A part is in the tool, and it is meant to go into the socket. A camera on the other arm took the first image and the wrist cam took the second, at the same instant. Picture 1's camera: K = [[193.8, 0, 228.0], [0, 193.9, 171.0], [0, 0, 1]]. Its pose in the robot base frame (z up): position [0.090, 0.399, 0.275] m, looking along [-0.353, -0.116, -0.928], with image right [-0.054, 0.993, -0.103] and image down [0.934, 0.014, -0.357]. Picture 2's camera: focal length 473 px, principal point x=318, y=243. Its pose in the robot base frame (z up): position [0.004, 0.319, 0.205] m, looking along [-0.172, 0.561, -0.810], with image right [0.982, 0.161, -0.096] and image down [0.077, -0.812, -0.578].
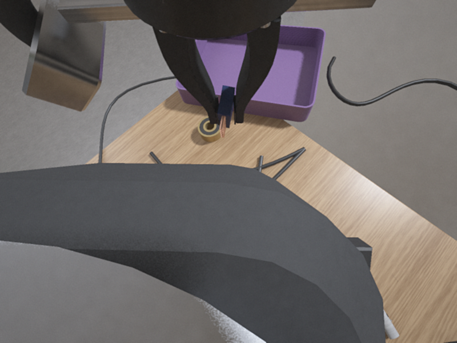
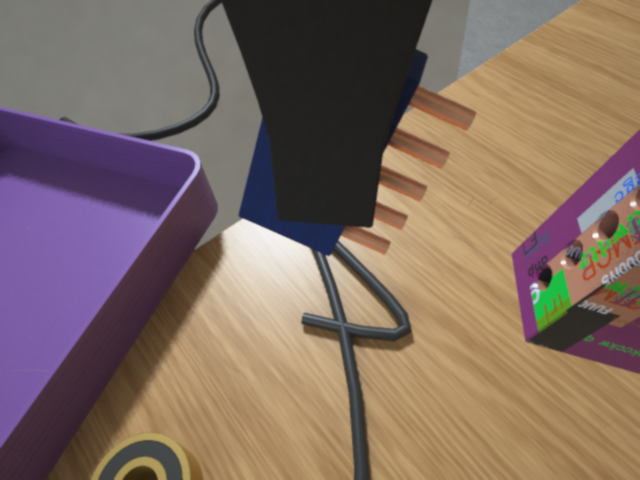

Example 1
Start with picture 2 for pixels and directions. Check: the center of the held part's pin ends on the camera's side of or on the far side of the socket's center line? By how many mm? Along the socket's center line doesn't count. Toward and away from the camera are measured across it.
far side, 9.8 mm

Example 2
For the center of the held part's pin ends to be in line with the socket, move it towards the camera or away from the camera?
towards

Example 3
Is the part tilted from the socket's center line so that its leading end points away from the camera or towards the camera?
towards

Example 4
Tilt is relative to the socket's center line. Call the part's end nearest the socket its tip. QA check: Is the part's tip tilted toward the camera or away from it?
The tip is tilted 7° toward the camera.

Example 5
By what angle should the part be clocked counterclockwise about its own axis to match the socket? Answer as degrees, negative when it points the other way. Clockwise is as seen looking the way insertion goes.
-2

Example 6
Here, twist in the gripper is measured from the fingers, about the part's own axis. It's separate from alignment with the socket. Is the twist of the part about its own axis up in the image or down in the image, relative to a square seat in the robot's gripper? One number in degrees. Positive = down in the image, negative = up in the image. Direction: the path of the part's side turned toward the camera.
-3

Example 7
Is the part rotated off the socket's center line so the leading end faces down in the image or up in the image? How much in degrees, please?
down, 6 degrees

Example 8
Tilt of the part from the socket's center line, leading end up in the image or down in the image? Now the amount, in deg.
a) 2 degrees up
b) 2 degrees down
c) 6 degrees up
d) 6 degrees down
d

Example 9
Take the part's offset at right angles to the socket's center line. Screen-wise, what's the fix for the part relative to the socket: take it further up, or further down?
Take it further up on the screen.

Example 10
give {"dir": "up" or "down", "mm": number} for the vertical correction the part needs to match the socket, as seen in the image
{"dir": "up", "mm": 4.0}

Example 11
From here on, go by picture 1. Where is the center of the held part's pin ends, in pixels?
x=221, y=133

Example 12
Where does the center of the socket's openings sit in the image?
x=214, y=167

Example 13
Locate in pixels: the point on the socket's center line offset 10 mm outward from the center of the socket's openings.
x=214, y=154

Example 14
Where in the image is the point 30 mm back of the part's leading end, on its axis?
x=228, y=97

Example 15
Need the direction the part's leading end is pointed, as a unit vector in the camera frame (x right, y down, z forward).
[-0.18, 0.98, 0.01]

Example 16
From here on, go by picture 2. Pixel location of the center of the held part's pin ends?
x=423, y=193

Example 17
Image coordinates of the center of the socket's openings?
x=605, y=226

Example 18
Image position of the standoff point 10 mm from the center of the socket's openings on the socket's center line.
x=550, y=208

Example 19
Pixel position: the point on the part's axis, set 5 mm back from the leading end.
x=397, y=182

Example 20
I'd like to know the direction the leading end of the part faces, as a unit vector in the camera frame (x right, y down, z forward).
[0.91, 0.40, 0.02]

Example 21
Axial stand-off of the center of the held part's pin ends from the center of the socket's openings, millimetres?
27.4 mm

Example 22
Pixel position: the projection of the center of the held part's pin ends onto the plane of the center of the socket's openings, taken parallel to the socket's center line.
x=561, y=237

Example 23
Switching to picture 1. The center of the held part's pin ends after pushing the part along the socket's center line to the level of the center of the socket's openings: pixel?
x=221, y=168

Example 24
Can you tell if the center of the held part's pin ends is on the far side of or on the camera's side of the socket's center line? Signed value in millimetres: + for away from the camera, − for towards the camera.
+8.9
